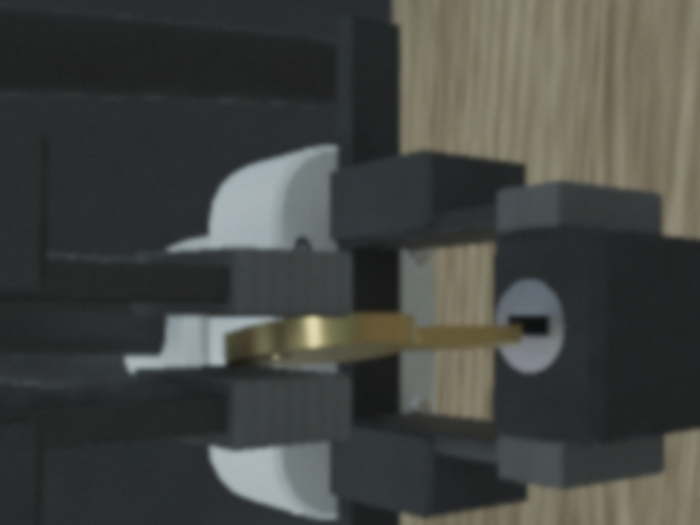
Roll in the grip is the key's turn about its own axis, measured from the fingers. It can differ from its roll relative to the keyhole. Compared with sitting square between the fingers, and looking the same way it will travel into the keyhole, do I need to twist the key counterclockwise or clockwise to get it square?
clockwise

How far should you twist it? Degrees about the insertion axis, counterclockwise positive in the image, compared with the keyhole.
-10

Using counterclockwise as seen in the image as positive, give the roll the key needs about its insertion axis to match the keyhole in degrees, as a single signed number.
-10

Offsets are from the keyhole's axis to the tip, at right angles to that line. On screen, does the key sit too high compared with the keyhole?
No
